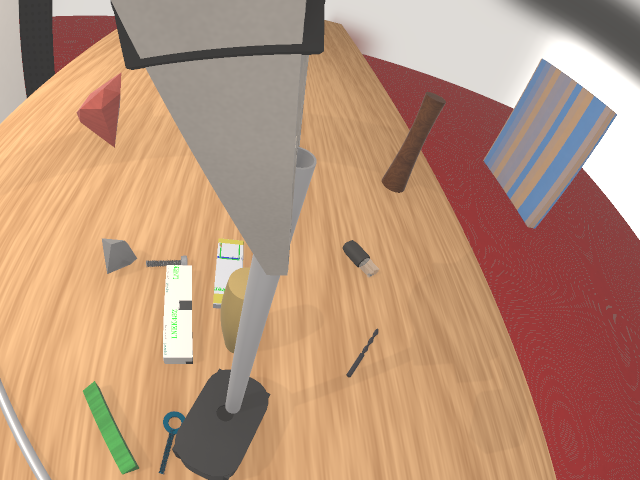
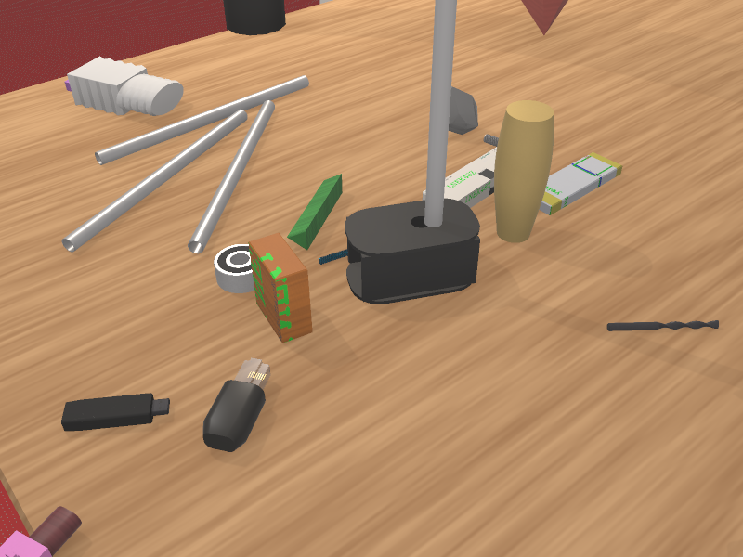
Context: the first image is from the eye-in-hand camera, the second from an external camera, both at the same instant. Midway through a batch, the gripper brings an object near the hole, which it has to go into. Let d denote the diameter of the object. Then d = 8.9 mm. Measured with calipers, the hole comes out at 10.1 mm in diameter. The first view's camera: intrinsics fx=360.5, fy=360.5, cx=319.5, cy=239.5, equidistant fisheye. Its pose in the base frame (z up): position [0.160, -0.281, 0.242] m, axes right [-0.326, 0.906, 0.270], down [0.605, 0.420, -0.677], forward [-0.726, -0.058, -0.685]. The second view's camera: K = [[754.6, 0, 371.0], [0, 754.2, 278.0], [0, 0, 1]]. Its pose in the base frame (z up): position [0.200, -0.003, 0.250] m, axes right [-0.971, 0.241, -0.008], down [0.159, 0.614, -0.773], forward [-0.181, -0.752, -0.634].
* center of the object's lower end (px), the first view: (232, 406)
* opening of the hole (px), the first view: (225, 413)
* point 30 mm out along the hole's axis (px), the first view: (227, 397)
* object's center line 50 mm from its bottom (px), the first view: (239, 375)
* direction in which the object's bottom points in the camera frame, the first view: [-0.27, 0.68, 0.68]
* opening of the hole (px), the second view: (420, 221)
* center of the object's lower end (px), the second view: (433, 222)
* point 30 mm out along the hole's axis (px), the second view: (423, 170)
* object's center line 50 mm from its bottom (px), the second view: (438, 132)
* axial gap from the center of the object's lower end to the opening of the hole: 0 mm
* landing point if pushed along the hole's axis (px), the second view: (433, 222)
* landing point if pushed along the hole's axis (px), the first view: (232, 406)
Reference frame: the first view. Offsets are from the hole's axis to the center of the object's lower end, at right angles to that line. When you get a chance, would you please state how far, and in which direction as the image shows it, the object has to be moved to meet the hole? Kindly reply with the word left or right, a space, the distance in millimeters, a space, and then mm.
left 4 mm
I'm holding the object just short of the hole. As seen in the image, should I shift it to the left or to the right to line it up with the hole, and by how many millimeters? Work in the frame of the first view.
To the left, 4 mm
